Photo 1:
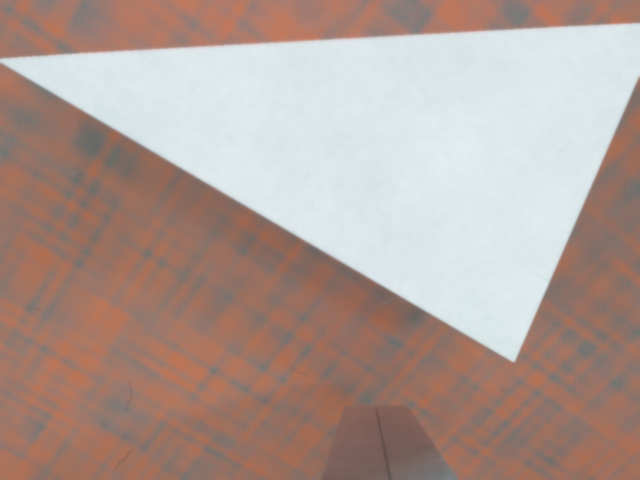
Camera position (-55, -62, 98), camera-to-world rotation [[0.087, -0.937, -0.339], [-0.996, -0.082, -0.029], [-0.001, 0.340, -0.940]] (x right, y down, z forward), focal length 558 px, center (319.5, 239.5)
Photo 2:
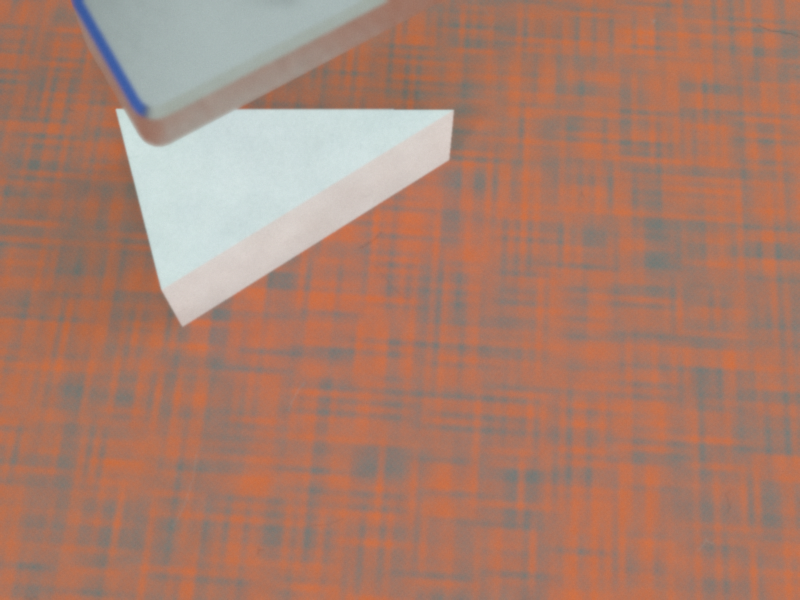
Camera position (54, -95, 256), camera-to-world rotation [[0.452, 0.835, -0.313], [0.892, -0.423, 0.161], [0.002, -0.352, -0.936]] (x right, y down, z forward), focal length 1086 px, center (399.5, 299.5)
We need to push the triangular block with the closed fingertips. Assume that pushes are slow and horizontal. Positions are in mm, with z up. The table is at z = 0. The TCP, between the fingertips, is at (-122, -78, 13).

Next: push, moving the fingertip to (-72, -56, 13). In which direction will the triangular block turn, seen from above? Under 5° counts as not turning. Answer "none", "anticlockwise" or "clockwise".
clockwise
